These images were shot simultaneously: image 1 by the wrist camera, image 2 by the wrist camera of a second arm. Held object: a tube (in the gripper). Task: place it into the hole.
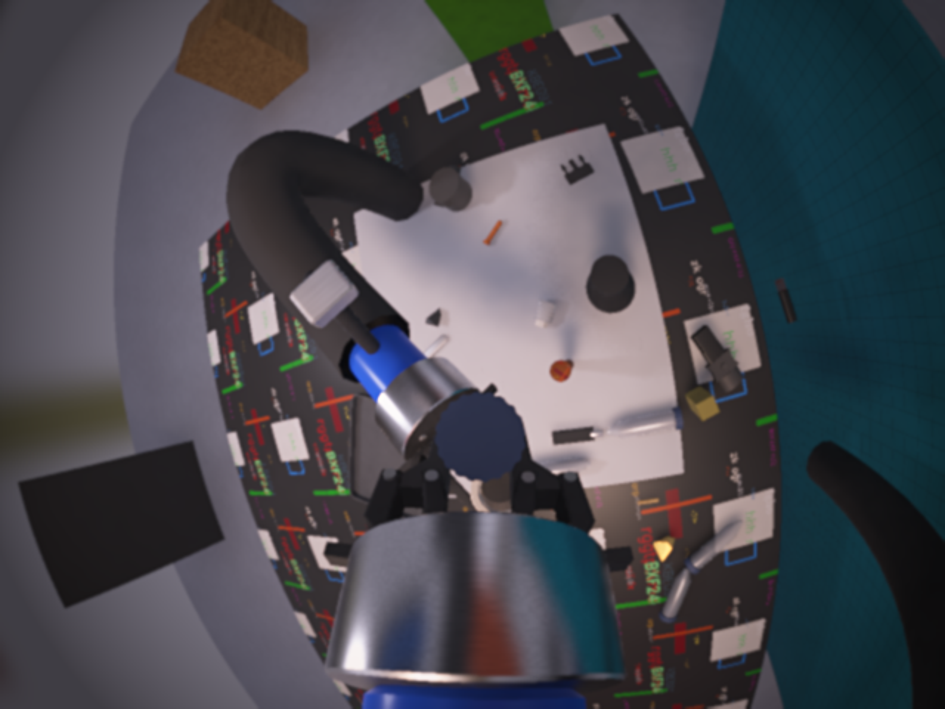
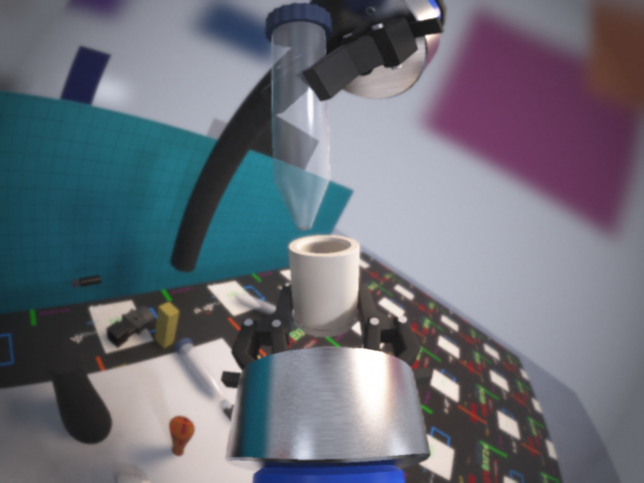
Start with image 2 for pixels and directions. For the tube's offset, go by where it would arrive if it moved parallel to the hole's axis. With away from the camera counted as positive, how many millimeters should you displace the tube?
28.6 mm

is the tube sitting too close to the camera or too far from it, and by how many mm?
too close to the camera, 28.6 mm

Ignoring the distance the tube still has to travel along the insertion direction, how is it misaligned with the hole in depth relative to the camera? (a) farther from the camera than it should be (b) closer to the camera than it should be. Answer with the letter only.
b

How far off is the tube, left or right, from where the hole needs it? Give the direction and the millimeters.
9.5 mm left
